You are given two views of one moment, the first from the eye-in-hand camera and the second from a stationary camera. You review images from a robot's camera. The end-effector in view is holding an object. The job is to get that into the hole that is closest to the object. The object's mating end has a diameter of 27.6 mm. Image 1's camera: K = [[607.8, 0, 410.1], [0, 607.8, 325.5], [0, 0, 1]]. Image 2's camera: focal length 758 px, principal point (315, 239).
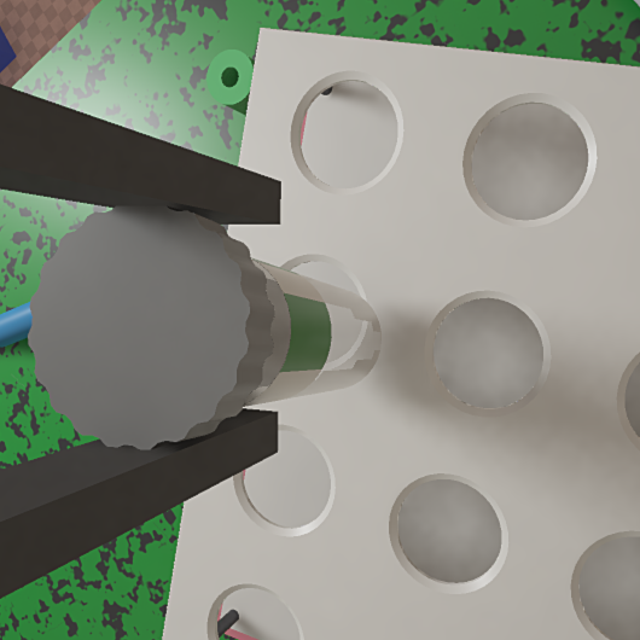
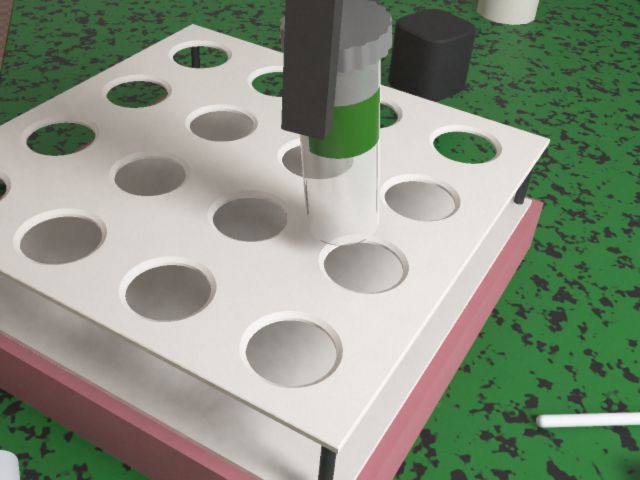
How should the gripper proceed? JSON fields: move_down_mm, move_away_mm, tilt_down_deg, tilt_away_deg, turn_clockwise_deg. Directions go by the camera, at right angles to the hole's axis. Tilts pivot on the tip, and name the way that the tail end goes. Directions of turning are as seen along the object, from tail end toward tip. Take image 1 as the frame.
{"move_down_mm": -8.0, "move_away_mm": 10.4, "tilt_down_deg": 5, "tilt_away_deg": 5, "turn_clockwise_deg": 0}
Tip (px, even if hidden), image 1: (333, 338)
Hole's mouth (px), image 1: (313, 313)
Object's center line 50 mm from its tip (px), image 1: (247, 332)
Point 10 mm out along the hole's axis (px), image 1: (297, 314)
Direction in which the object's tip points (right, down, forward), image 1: [0.20, 0.05, 0.98]
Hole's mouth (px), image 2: (363, 262)
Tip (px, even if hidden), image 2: (342, 222)
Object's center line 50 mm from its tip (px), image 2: (338, 112)
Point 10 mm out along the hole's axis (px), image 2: (366, 242)
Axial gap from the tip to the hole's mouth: 11.3 mm
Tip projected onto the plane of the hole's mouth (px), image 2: (340, 245)
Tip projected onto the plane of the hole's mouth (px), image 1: (349, 335)
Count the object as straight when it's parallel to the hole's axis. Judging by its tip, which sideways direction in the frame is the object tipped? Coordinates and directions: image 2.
Right
